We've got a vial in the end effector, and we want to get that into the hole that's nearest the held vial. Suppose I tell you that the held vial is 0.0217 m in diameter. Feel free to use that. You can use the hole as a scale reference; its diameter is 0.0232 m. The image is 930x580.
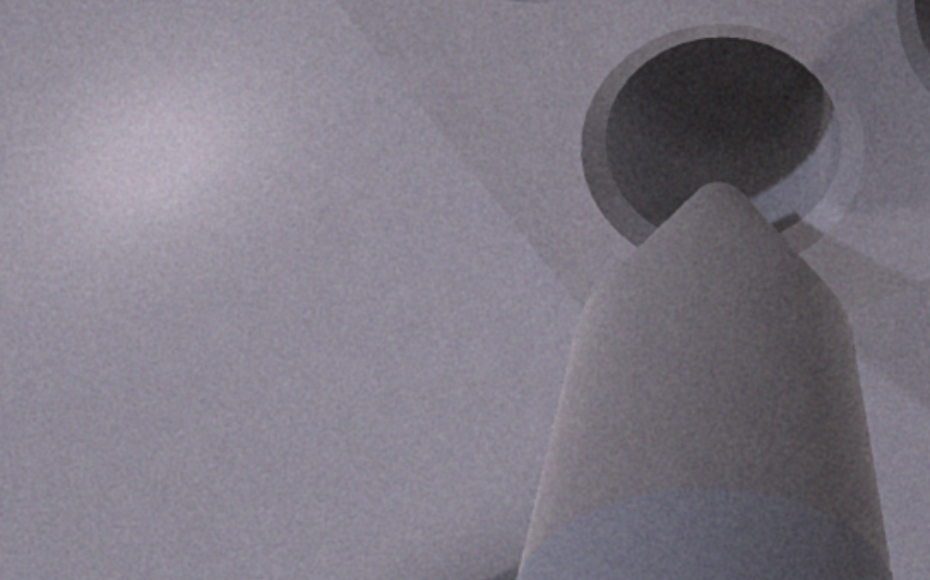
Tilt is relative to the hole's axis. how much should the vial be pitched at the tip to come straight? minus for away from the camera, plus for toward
-4°
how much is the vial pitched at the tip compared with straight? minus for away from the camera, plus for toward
+4°
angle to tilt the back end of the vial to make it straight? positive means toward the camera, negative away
+4°
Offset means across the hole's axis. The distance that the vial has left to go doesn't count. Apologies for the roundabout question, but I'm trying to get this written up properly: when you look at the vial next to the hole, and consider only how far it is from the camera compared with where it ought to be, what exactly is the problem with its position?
It's too far from the camera
